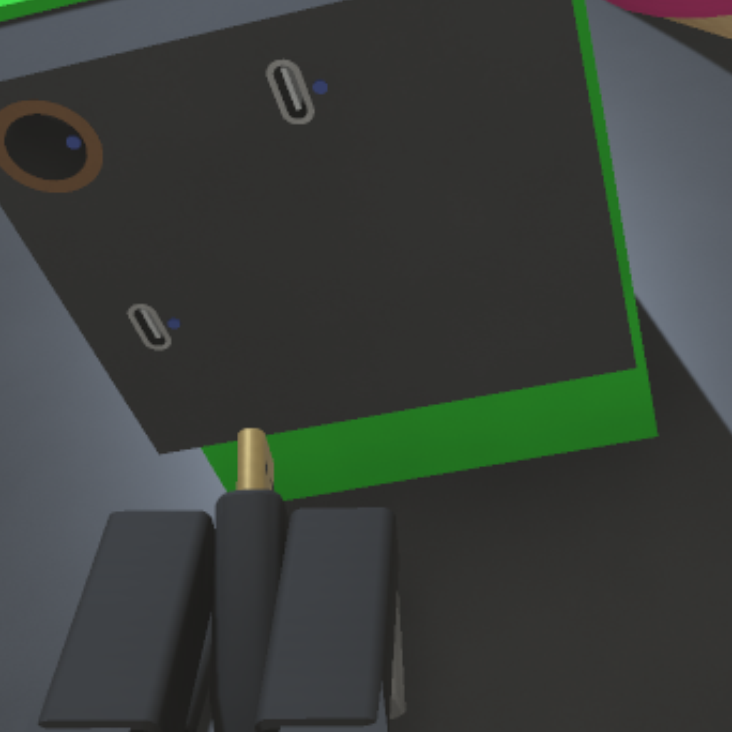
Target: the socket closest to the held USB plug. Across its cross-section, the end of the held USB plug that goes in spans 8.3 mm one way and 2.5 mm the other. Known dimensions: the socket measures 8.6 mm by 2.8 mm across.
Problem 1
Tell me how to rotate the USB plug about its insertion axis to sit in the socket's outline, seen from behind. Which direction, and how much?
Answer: Counterclockwise, 12 degrees
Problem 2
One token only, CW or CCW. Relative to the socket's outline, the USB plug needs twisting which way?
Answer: CCW
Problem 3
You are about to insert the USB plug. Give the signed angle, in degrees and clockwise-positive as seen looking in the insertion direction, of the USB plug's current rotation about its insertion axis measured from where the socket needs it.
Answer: +12°
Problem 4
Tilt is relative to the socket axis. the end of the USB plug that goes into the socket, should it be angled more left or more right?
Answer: right
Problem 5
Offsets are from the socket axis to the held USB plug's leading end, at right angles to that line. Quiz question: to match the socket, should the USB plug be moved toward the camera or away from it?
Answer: Away from it
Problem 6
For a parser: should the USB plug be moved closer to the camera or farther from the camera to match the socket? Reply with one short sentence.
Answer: It should be moved farther from the camera.
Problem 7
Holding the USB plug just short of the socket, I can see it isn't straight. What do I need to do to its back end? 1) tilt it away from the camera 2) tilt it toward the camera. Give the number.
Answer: 2
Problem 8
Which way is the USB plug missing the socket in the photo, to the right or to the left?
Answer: It's missing it to the right.
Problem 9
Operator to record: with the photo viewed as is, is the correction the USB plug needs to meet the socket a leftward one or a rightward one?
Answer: Leftward
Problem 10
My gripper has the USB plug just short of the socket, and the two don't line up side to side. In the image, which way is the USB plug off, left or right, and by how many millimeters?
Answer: Right, 0.9 mm
